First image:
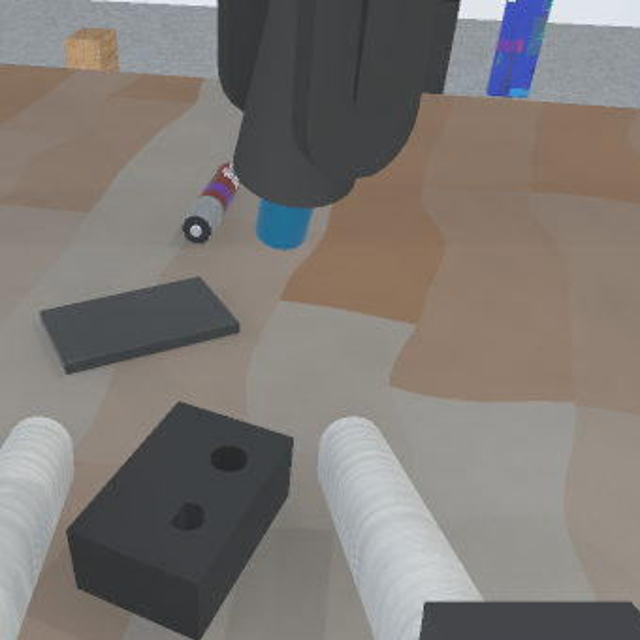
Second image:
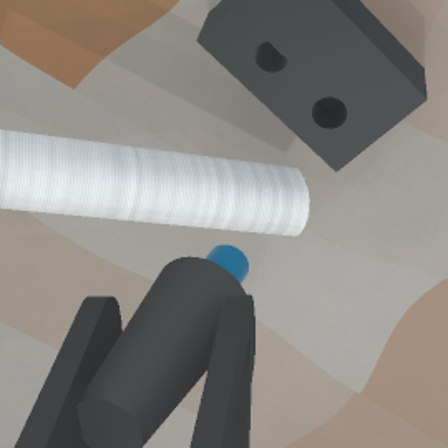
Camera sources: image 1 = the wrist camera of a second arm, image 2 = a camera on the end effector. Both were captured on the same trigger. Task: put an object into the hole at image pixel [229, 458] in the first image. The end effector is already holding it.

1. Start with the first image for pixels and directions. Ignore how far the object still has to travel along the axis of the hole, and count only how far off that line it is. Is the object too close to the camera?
Yes.
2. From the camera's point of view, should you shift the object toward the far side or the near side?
The far side
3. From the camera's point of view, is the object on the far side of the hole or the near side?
The near side
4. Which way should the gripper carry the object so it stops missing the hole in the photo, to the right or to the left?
It should carry it to the left.
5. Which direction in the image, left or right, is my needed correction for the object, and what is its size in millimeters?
Left, 6.6 mm
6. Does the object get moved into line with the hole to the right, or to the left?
left
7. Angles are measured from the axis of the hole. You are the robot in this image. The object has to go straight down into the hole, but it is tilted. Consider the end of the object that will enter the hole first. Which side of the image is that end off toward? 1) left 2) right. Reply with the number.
1
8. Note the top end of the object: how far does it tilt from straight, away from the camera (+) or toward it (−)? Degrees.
-15°
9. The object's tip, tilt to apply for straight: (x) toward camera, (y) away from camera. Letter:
x
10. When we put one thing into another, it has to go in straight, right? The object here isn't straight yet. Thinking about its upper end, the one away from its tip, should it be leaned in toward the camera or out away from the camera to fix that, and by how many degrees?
Out away from the camera, 15 degrees.
